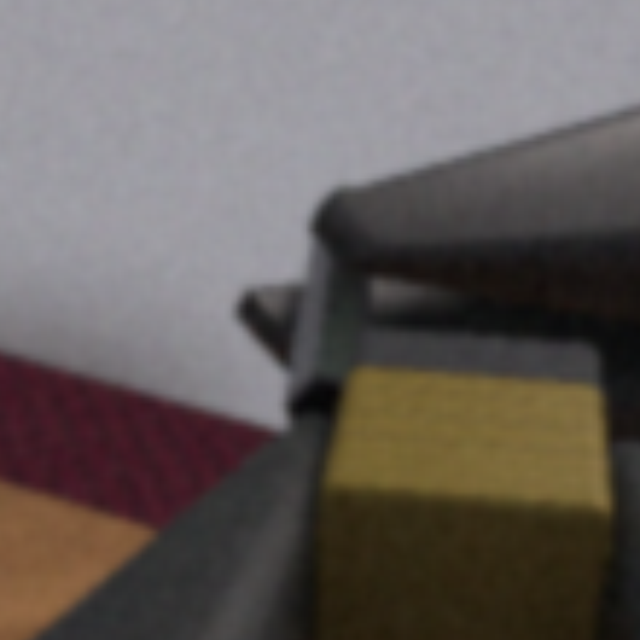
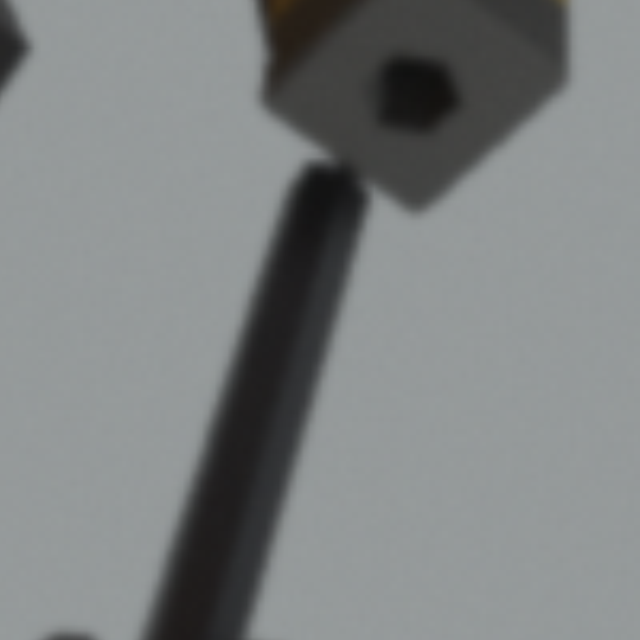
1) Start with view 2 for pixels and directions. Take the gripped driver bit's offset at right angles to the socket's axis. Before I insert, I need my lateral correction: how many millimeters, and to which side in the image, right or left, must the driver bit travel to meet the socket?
3.9 mm, right
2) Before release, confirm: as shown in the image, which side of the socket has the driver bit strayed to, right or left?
Left
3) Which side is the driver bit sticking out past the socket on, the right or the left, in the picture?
left
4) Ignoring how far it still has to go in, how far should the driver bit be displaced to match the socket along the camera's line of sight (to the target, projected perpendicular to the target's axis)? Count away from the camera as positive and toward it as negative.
-6.4 mm
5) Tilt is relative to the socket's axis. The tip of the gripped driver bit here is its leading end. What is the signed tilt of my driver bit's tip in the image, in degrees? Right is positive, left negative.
7°
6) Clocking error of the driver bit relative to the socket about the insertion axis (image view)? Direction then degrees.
CCW 11 deg
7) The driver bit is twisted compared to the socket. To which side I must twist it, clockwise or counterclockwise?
Clockwise
